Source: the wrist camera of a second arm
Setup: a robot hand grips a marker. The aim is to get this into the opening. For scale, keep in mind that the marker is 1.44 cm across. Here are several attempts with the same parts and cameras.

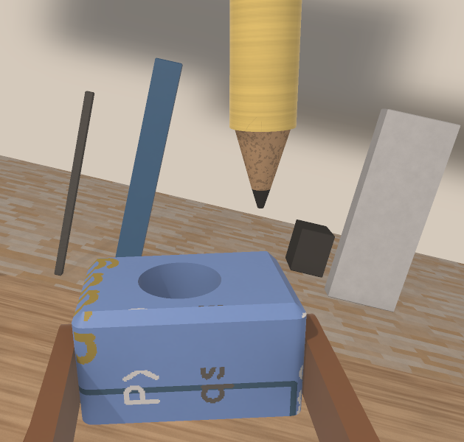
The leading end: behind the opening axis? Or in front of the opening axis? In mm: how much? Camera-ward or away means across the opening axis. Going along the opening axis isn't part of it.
Behind, 12.6 mm
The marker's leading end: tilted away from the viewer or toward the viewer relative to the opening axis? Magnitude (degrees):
0.0°
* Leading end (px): x=260, y=207
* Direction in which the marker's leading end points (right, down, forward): [0.04, 0.95, 0.32]
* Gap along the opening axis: 12.4 mm

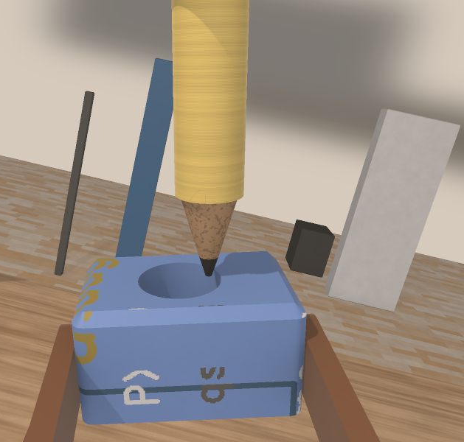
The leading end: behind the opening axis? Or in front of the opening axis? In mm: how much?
Behind, 1.5 mm
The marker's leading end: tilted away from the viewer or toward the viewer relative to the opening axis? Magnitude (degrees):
Toward, 0.3°
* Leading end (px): x=208, y=275
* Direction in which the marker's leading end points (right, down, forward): [0.02, 0.95, 0.32]
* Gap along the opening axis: 0.2 mm

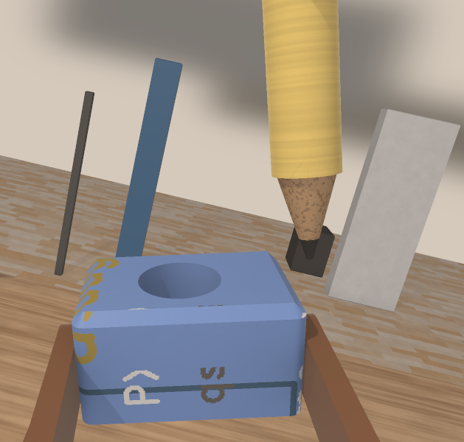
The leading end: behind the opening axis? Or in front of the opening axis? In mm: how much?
Behind, 4.8 mm
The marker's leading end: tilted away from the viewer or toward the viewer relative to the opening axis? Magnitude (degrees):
Toward, 7.0°
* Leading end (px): x=309, y=258
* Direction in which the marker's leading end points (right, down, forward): [0.09, 0.98, 0.20]
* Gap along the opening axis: 3.6 mm

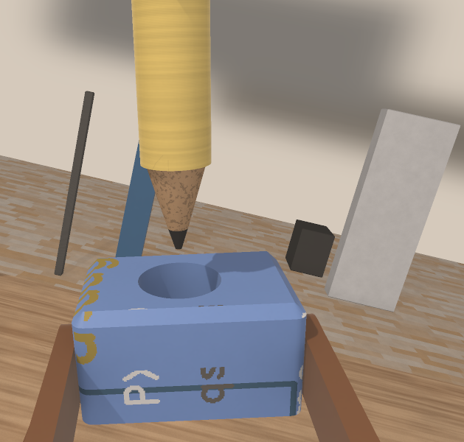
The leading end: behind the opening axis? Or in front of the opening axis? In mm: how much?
0.0 mm
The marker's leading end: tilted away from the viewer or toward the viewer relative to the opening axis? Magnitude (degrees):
0.0°
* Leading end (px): x=178, y=248
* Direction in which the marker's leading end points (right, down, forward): [0.04, 0.95, 0.32]
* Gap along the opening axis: 7.3 mm

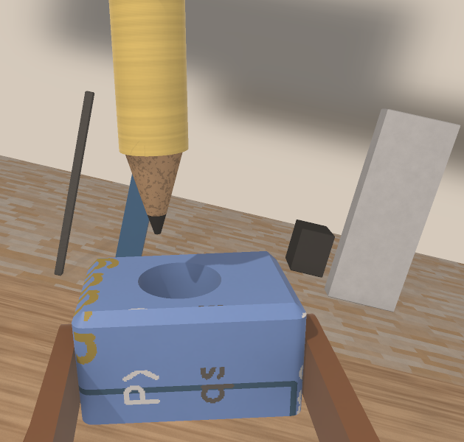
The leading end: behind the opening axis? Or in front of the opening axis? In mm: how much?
Behind, 3.4 mm
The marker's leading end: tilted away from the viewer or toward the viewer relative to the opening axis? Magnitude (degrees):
0.0°
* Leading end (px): x=157, y=233
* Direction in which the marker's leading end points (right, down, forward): [0.04, 0.95, 0.32]
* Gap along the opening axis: 9.6 mm
